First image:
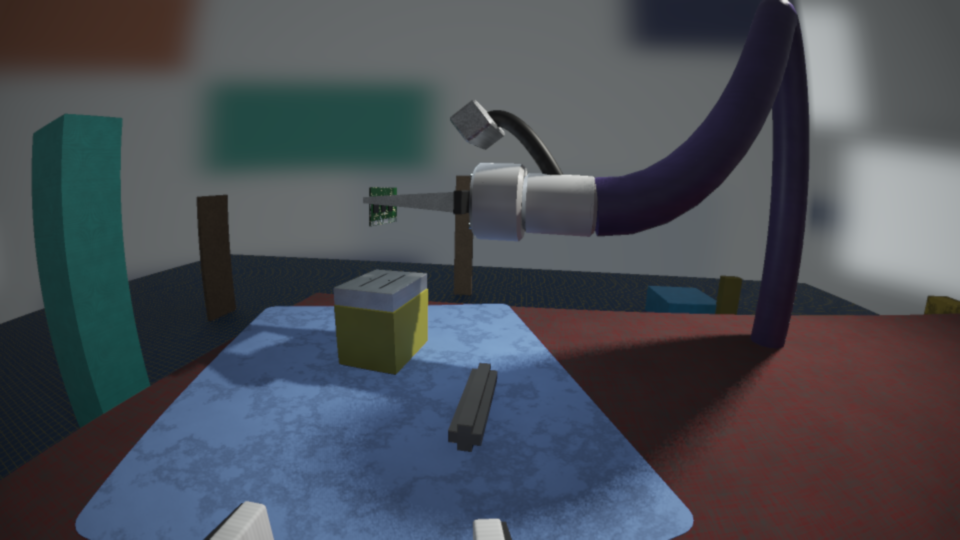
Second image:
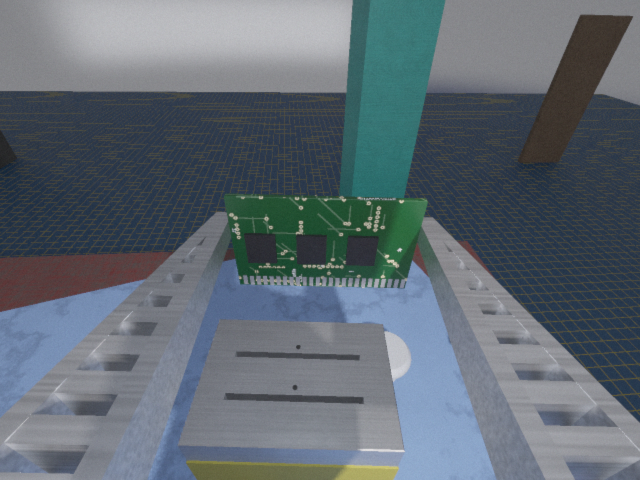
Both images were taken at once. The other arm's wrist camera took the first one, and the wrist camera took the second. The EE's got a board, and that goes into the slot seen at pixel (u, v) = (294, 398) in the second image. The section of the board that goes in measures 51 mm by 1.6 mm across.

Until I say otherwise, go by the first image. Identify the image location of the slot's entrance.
(393, 281)
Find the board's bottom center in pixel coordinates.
(383, 223)
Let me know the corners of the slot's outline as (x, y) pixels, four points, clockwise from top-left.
(378, 288), (404, 274), (406, 274), (381, 288)
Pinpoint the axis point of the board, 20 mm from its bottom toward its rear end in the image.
(383, 200)
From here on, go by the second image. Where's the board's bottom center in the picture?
(322, 285)
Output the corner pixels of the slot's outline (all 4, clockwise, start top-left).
(225, 393), (363, 397), (364, 403), (223, 399)
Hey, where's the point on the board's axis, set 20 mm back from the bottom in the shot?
(324, 233)
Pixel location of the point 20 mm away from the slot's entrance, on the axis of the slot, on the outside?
(292, 369)
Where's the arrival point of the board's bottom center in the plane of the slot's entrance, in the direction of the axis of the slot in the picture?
(319, 367)
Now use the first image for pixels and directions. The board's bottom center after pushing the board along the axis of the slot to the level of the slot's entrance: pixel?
(384, 277)
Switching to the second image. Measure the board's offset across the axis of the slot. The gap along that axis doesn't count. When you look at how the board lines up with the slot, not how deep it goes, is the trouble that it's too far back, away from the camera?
Yes
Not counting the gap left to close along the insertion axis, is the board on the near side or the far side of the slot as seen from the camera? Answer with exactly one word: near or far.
far
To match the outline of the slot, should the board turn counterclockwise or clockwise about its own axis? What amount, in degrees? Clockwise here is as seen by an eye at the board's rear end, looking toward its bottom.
0°
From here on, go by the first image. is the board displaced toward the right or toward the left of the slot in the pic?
toward the left
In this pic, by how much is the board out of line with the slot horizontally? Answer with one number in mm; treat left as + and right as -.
+7.5 mm
